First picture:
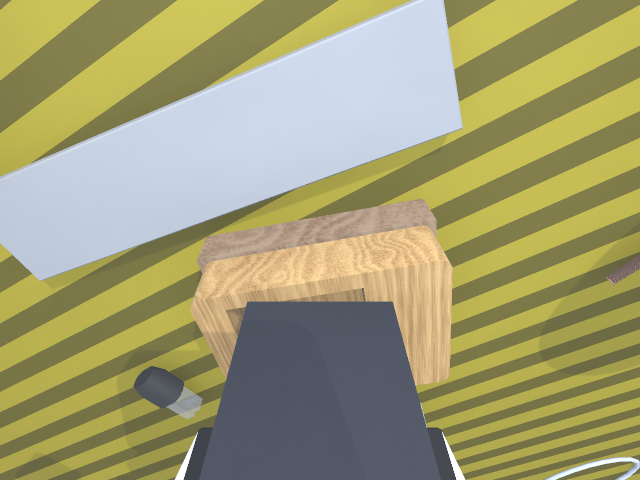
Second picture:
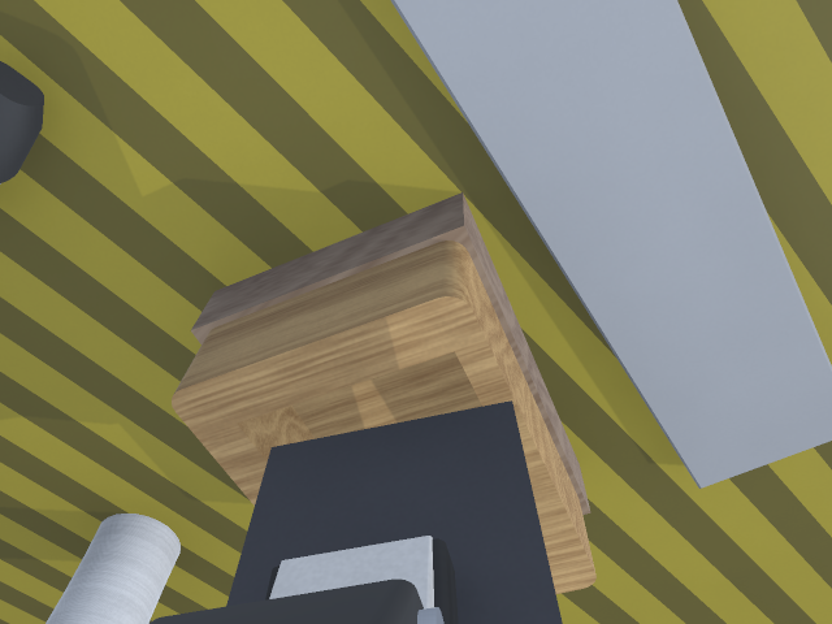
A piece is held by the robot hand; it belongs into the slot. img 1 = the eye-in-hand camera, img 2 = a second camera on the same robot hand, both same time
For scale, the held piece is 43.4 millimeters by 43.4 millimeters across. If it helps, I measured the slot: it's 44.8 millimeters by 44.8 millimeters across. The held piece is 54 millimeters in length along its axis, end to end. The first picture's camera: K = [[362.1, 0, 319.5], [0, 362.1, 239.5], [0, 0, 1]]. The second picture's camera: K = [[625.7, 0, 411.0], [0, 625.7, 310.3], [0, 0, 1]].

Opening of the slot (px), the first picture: (307, 345)
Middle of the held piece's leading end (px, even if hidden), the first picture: (320, 351)
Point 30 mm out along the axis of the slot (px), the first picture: (308, 429)
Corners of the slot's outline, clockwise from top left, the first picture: (225, 310), (363, 287), (376, 375), (262, 392)
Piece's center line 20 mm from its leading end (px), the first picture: (319, 405)
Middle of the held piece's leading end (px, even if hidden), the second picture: (418, 507)
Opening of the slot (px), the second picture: (392, 470)
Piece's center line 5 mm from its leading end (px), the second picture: (418, 528)
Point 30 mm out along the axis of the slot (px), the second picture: (378, 613)
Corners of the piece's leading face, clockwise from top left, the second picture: (277, 446), (508, 401), (542, 561), (345, 592)
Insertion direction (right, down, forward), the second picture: [0.05, -0.54, 0.84]
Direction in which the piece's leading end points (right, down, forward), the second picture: [0.00, -0.50, 0.87]
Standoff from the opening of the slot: 6 mm
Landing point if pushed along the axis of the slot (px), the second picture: (419, 481)
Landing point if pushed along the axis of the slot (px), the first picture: (319, 336)

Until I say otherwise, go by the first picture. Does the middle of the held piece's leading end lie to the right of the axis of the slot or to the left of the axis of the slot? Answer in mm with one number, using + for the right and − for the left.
4

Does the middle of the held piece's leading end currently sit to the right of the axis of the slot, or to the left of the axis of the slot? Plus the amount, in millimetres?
4 mm right

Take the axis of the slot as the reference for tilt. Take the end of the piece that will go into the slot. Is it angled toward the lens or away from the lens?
Away from the lens

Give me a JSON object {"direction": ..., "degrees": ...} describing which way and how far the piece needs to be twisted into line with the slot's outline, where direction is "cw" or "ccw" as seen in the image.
{"direction": "ccw", "degrees": 10}

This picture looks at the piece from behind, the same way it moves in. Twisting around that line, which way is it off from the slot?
Clockwise.

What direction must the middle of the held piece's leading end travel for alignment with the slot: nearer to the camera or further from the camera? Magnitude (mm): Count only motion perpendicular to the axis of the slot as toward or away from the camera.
4 mm further

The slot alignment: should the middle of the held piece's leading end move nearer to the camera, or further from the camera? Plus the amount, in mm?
4 mm further

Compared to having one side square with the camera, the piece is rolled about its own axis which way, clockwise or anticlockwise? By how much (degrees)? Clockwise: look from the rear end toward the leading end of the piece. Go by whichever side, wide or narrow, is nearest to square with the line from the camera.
0°

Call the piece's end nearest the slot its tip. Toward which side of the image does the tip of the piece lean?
Right
